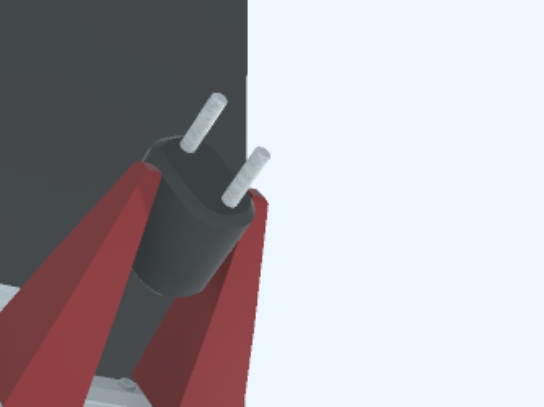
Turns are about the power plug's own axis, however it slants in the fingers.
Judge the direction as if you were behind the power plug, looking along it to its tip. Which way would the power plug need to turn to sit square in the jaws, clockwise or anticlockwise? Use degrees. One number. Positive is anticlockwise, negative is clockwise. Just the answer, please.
23
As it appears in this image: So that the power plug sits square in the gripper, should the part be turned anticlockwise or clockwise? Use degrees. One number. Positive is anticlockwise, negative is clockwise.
-23
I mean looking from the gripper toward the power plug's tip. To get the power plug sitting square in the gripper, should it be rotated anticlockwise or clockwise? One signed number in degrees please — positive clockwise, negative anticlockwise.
-23
